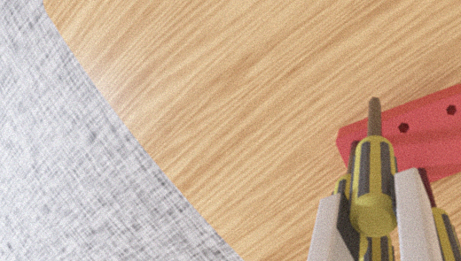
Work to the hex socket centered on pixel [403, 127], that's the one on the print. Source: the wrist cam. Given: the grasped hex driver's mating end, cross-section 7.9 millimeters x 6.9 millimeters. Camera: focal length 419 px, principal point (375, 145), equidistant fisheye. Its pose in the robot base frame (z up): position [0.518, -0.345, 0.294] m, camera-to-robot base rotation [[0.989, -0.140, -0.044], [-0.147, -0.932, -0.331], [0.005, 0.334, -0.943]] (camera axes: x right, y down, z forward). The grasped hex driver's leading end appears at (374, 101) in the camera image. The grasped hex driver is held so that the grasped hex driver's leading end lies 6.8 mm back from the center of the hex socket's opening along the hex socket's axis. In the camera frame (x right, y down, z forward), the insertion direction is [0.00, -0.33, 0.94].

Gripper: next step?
Tilt the grasped hex driver's rear end 4.1° towards the camera, pivoting on its leading end. Shift the grasped hex driver 16.4 mm right and 22.2 mm away from the camera. Then push it straight in.
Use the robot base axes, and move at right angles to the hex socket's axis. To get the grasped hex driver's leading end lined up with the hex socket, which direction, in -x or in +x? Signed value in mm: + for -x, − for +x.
-16.5
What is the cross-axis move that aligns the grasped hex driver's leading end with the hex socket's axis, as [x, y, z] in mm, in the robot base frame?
[16.5, -22.2, 0.0]
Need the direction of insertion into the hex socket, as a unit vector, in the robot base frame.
[0.00, 0.00, -1.00]
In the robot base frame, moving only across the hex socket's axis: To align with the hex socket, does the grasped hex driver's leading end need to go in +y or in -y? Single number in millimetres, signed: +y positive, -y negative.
-22.2
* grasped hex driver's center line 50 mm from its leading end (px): (374, 130)
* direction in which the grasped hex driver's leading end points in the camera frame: [0.00, -0.40, 0.92]
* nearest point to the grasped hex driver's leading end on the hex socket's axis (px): (404, 130)
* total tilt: 4.2°
